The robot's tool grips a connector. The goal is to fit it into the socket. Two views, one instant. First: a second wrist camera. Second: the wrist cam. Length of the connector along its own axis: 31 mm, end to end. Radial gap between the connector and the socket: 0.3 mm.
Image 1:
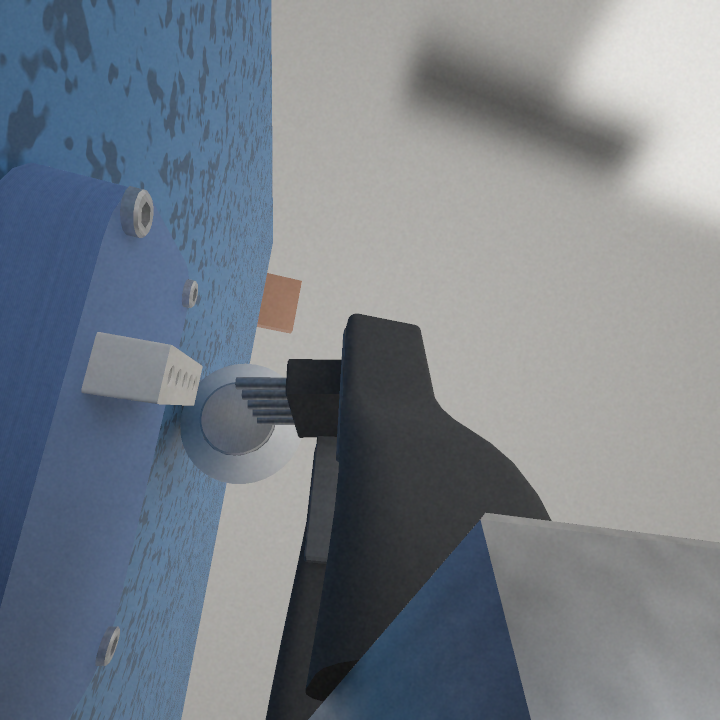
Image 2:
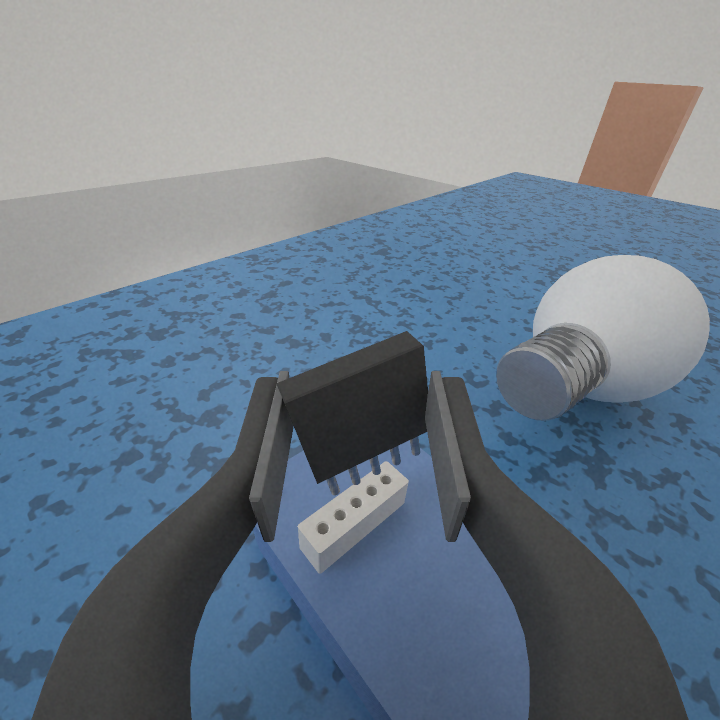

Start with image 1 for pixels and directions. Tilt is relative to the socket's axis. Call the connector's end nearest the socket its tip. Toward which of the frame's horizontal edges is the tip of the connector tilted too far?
Toward the bottom edge

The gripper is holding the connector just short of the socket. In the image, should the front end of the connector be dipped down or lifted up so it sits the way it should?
up

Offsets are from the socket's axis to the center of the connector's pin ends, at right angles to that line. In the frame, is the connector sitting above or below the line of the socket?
Below

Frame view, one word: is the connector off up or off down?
down

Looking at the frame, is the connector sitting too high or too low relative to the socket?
Too low

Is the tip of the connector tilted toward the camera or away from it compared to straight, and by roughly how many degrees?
Away from the camera, 10°

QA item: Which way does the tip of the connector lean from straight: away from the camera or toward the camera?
The tip leans 10° away from the camera.

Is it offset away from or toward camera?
Away

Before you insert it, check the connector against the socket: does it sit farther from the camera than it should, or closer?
Farther

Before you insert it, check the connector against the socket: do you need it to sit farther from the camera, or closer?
Closer
